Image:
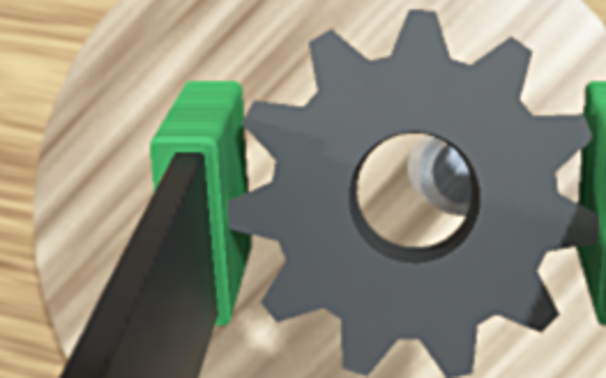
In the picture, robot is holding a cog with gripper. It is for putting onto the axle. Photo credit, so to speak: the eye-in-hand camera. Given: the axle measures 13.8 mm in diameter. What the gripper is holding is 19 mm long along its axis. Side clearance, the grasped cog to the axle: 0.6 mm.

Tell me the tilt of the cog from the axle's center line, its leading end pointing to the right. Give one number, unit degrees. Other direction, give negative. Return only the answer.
2

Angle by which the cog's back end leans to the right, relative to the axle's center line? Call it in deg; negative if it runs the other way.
-2

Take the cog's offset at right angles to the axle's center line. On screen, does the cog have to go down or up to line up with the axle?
Up

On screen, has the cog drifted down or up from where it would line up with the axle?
Down

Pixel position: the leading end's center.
(414, 190)

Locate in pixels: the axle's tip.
(464, 171)

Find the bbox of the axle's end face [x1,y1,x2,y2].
[432, 139, 496, 203]

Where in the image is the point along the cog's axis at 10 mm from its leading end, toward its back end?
(414, 193)

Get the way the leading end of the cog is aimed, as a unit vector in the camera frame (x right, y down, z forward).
[0.00, 0.08, 1.00]

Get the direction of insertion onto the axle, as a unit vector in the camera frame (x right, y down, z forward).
[-0.03, 0.09, 1.00]

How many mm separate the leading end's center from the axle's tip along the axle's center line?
Unclear when looking along the axis: about 9 to 26 mm. A look from the side would help.

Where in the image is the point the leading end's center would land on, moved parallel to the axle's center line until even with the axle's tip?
(409, 186)

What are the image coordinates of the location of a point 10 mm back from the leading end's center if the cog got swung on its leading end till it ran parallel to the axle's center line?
(417, 193)
